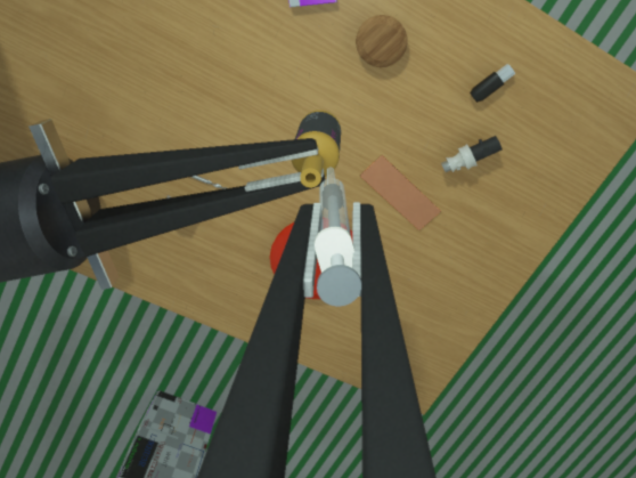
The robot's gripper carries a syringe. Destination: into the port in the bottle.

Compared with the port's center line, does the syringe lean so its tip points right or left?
left

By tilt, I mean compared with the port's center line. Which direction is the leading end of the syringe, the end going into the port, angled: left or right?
left

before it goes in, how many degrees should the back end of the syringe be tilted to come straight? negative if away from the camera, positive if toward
-3°

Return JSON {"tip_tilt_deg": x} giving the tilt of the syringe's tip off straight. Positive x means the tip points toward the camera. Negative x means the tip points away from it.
{"tip_tilt_deg": -3}

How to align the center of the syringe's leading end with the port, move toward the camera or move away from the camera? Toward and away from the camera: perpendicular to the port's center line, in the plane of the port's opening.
away

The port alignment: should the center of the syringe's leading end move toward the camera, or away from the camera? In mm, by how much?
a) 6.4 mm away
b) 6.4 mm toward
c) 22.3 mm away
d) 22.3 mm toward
a

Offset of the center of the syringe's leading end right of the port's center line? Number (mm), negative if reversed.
+8.4

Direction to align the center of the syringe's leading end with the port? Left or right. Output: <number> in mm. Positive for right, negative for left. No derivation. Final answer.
-8.4

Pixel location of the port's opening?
[310, 177]

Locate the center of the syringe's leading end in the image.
[330, 170]

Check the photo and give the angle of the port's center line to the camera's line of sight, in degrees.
23 deg

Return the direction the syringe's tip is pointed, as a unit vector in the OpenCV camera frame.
[-0.11, -0.30, 0.95]

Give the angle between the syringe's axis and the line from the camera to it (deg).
20 deg

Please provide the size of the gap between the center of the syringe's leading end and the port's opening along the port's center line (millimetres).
3.0 mm

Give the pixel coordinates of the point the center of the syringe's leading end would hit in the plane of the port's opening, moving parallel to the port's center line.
[330, 167]

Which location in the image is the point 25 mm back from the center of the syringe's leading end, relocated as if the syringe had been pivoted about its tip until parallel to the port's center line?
[327, 193]

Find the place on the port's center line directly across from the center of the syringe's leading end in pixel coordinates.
[309, 180]
